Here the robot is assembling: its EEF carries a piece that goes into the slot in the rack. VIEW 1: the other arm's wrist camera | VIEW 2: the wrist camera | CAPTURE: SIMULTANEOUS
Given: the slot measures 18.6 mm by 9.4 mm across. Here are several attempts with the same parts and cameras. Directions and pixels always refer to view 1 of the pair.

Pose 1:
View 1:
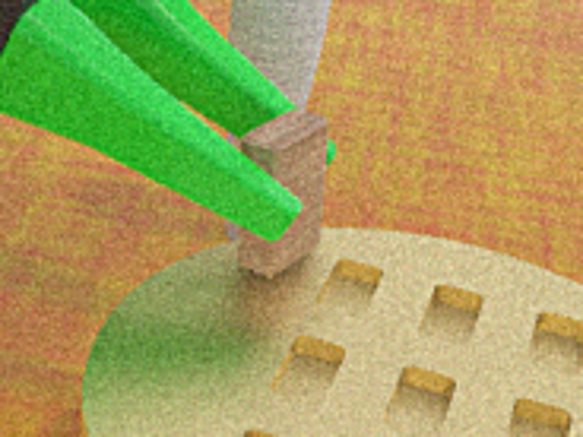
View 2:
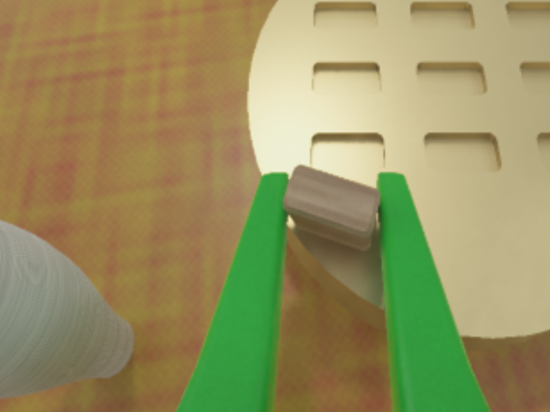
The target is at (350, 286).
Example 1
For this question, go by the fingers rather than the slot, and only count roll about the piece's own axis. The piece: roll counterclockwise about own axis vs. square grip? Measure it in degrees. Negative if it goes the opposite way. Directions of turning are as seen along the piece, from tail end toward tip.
-17

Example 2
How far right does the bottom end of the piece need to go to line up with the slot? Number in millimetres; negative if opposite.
14.3

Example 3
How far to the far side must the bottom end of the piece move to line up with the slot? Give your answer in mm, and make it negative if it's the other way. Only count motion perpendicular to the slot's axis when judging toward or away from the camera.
-5.6
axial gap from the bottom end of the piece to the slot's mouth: 0.6 mm

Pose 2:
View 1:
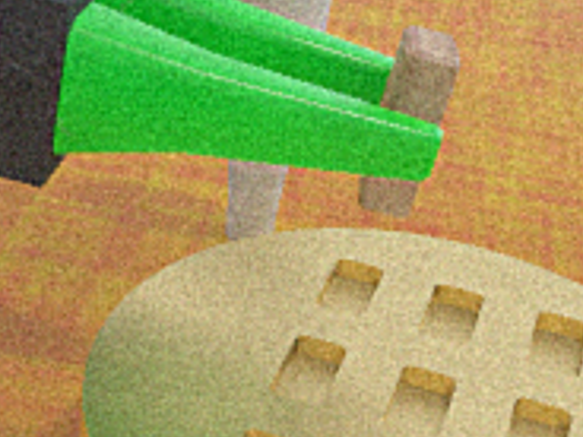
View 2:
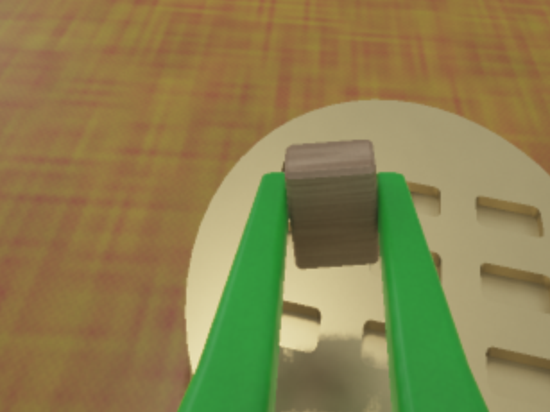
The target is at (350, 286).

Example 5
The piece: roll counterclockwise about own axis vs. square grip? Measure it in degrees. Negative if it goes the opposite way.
2

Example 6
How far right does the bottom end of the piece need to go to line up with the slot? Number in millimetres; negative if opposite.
-2.3

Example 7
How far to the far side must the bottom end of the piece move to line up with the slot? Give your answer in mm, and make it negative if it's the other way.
11.0
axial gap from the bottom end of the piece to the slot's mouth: 25.8 mm

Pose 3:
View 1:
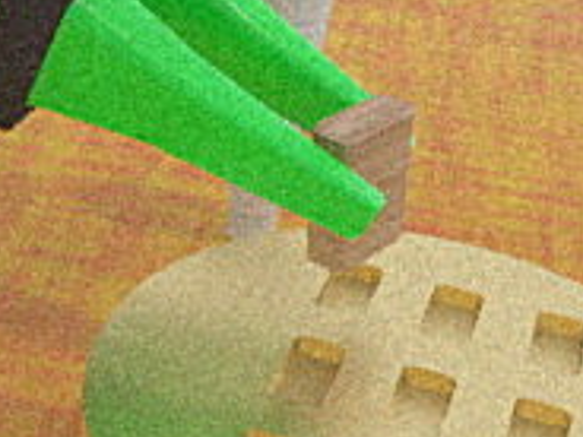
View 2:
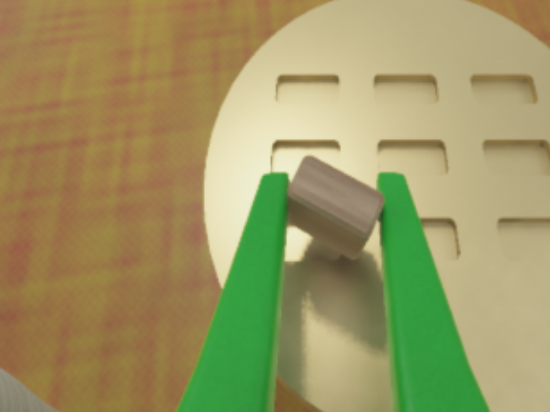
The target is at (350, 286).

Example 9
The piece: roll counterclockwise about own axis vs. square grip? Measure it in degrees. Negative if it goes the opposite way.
-26

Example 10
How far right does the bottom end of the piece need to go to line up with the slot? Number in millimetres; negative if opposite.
0.7

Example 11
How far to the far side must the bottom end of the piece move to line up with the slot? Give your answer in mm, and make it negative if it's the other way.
6.3
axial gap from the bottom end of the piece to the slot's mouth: 11.7 mm
